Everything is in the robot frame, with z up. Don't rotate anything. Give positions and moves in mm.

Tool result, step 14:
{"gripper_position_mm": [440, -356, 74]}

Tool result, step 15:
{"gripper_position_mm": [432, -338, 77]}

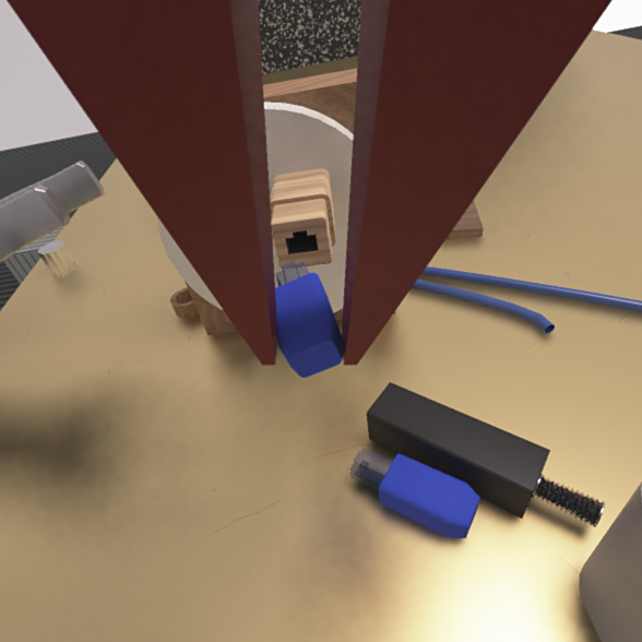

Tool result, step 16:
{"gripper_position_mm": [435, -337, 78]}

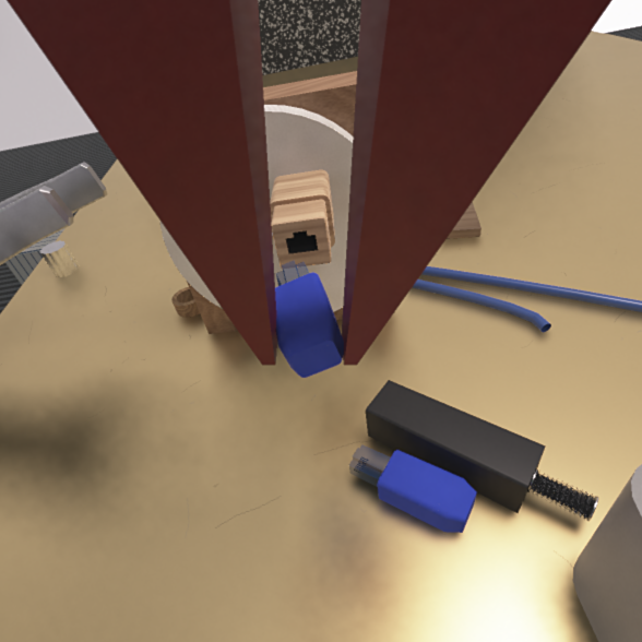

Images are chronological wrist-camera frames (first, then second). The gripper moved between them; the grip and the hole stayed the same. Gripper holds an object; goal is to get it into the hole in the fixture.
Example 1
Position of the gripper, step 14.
[440, -356, 74]

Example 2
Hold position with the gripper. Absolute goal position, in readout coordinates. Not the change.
[435, -337, 78]
